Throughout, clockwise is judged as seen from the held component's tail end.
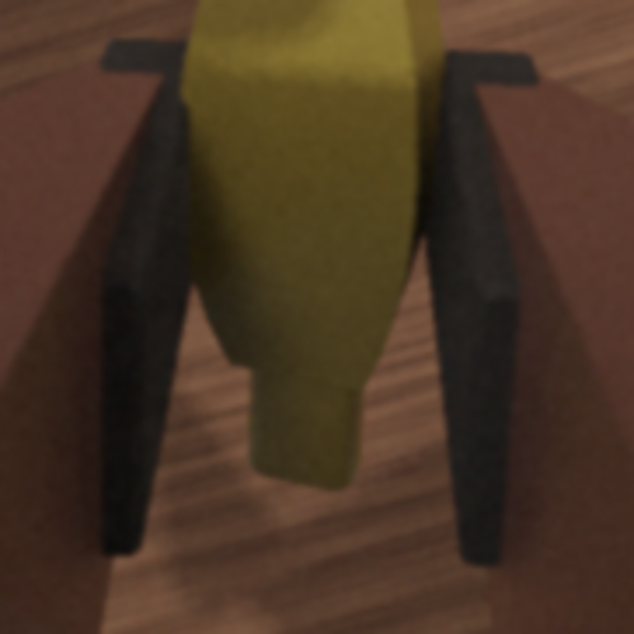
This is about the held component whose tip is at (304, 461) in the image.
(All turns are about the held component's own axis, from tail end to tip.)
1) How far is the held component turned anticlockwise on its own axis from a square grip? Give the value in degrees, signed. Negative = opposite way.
-14
